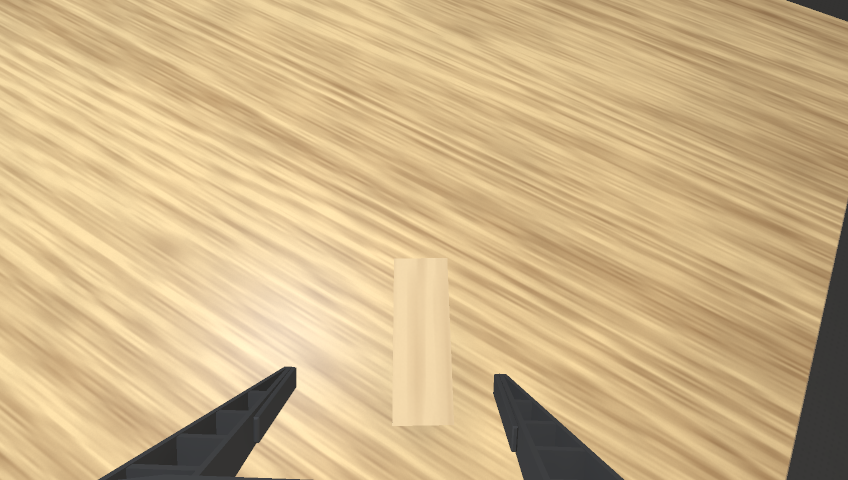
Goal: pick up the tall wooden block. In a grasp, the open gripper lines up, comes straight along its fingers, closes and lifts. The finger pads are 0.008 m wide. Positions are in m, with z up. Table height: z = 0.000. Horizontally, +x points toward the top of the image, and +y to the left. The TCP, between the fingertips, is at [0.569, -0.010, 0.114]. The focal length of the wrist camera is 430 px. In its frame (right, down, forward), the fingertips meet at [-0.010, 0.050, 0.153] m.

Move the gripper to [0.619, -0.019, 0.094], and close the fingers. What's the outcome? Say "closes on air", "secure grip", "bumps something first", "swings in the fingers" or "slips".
secure grip
